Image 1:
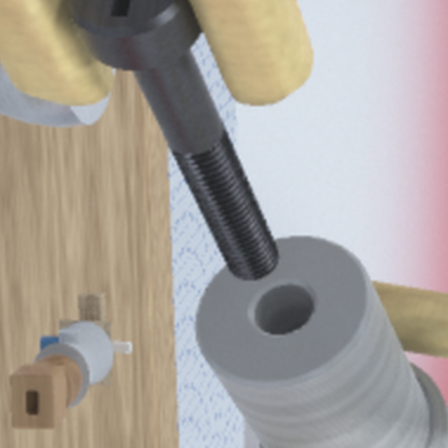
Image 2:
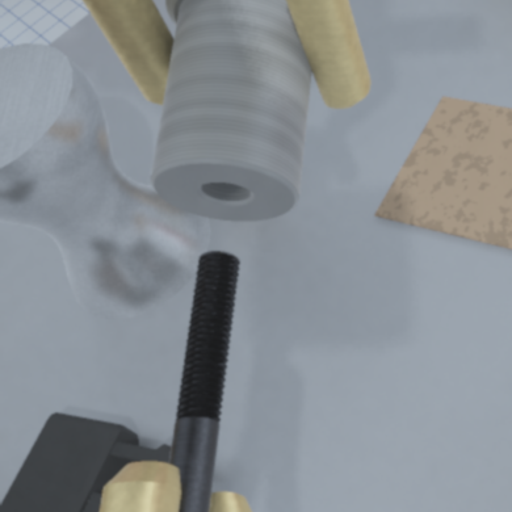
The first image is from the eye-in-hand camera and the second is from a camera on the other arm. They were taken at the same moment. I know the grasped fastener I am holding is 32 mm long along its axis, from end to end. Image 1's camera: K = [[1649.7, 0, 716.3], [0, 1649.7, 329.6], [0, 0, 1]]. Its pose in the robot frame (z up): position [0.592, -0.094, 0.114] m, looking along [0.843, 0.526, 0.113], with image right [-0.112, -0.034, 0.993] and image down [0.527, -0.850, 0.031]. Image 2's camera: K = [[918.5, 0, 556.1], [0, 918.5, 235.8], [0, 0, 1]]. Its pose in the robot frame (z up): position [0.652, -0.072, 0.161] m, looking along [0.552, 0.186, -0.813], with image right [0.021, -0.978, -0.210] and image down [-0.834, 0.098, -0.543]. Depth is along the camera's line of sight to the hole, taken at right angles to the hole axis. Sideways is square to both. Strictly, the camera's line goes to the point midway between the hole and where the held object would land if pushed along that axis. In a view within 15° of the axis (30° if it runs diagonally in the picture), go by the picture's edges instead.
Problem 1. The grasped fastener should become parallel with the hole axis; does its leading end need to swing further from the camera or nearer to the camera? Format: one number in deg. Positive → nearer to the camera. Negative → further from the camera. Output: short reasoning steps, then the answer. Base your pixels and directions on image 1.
Leading end at x=253, y=260
20 mm back along its center line: x=180, y=101
If it were straight, that would be at x=158, y=89
The difference has a component of 19.0 px nearer to the camera
At about 11.16 px/mm, that's 19.0 / 11.16 = 1.7 mm
Its rear end leans asin(1.7 / 20) = 5° that way, so its leading end points further from the camera
So: 5
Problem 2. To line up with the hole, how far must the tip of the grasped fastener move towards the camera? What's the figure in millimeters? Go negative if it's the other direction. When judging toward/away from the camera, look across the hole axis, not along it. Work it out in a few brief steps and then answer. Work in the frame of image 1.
Image 1: leading end at x=253, y=260, hole at x=282, y=307
Image 2: leading end at x=219, y=259, hole at x=225, y=194
Let g be the gap along the axis, d the offset away from image 1's camera, and s the offset to the right in image 1
s ≈ -0.1 mm
In image 1 it looks 4.1 mm out along the axis: 0.61 g + 0.79 d = 4.1
In image 2 it looks 6.4 mm out along the axis: 0.91 g + 0.37 d - 0.19 s = 6.4
Solving: g = 7.1 mm, d = -0.3 mm
So: -0.3
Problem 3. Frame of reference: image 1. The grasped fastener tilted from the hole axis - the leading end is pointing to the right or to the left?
Left
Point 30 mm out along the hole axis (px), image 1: x=142, y=57
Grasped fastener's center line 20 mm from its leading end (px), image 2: x=192, y=460
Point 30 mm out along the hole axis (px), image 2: x=184, y=497
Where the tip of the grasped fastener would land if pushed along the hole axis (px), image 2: x=228, y=194
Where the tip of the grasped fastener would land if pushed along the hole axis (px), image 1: x=282, y=310
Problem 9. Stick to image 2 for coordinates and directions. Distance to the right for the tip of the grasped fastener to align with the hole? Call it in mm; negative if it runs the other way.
-0.2
